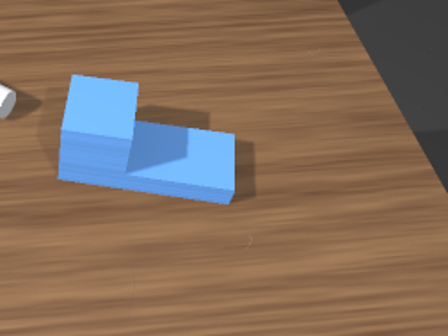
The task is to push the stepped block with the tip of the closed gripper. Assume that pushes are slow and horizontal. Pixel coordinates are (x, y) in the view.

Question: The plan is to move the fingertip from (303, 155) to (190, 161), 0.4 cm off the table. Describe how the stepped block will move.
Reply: It slides along with almost no turn.
